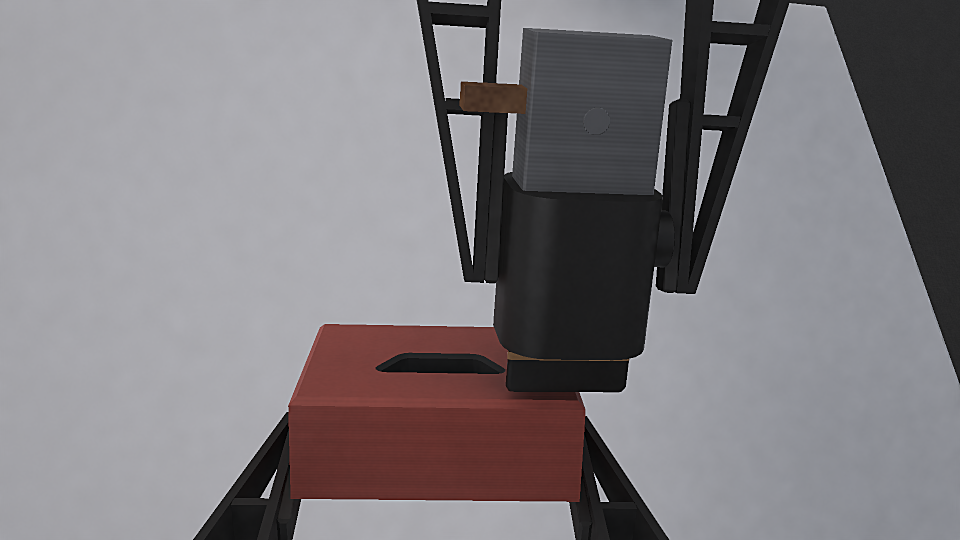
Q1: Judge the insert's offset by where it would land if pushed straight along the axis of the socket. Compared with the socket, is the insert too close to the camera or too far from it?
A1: Too close
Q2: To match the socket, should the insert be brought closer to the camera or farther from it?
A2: Farther
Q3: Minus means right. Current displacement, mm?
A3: -19.0 mm
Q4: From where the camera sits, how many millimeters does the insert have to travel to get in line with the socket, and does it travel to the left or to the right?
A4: 19.0 mm, to the left
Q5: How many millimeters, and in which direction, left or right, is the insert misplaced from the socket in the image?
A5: 19.0 mm, right
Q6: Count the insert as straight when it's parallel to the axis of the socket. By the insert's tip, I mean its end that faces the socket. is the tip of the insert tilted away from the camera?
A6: yes
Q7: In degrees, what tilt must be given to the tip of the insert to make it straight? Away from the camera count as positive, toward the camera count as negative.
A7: -1.9°
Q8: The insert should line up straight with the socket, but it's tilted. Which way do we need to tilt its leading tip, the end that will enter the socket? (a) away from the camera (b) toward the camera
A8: b
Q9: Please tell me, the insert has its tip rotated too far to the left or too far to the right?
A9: Too far to the left.
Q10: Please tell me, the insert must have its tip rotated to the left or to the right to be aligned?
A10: To the right.
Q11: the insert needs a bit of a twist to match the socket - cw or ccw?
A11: cw
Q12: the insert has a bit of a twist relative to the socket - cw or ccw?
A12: ccw
